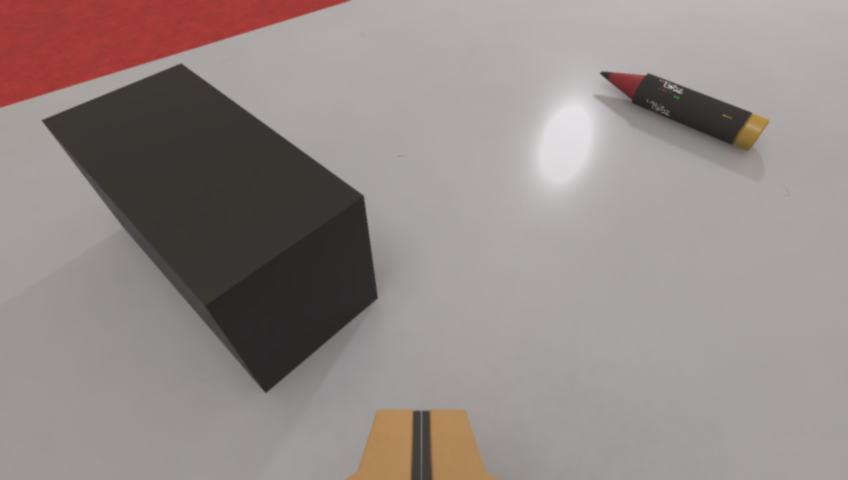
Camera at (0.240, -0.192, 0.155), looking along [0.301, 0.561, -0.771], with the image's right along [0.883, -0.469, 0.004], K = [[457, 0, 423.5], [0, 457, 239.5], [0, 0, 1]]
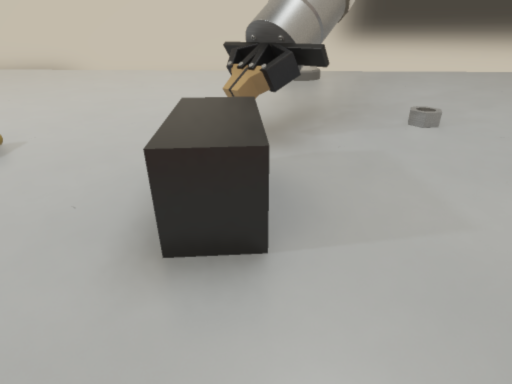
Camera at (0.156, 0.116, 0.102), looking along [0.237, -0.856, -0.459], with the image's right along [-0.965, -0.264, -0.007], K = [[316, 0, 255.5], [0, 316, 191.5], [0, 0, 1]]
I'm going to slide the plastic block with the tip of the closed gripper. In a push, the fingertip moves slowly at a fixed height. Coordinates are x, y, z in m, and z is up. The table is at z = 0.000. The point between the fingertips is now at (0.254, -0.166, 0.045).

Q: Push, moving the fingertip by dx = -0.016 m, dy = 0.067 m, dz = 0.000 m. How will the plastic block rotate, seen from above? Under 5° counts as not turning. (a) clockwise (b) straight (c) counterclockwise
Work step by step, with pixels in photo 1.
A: The push goes from (421, 450) to (270, 266).
In photo 1, it goes mostly up.
The center of mass is at (219, 214). Projected to the push's height, it's at (204, 183).
The push's line passes through the center of mass.
Pushing up, through the center of mass, slides it with almost no turn.
Answer: b
